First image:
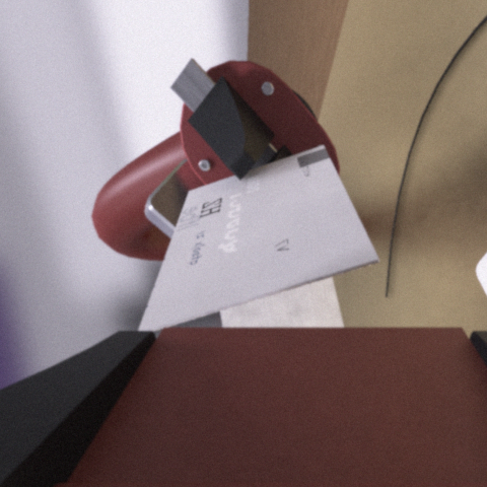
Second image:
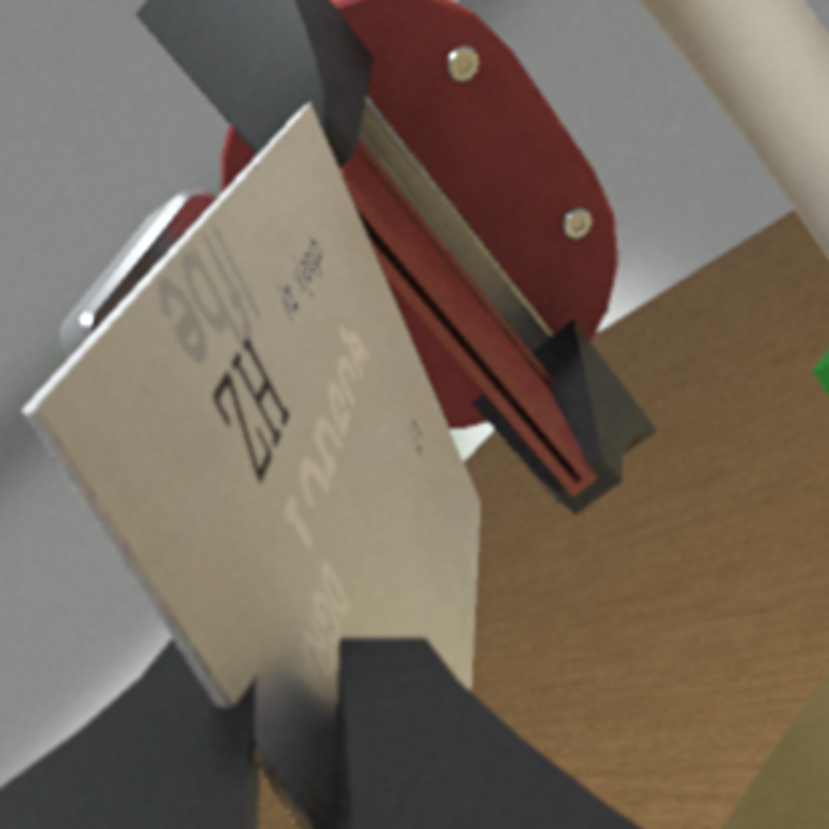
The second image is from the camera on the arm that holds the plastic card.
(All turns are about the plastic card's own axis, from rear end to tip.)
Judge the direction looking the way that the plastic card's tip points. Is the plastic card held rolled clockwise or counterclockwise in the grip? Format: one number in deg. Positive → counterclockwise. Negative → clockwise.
28
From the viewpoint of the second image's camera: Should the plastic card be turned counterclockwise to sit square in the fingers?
No
